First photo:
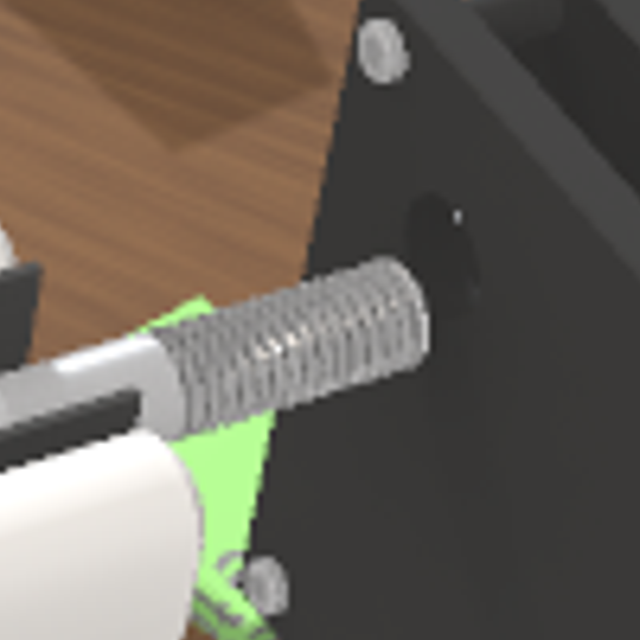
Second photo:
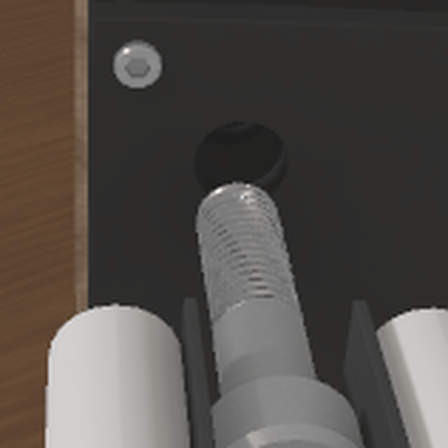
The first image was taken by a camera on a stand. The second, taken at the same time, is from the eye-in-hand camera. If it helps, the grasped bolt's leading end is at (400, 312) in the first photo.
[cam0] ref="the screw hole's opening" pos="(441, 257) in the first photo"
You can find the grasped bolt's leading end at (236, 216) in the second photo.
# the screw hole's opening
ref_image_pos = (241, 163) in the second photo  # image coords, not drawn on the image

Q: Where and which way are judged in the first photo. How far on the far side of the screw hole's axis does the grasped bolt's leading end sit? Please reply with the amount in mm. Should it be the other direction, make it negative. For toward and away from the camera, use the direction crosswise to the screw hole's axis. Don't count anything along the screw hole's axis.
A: 4.7
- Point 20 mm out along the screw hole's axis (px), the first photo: (242, 318)
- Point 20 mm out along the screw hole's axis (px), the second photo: (260, 251)
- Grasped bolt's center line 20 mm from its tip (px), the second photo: (254, 310)
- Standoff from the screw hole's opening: 2.7 mm
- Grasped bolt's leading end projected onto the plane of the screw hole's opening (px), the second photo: (234, 205)
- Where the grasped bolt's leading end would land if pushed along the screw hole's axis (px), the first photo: (427, 303)

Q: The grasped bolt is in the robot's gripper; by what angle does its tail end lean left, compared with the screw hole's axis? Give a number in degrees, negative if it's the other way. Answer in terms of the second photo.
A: 0

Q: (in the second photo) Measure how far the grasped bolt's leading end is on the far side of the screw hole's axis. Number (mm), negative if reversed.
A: 5.5
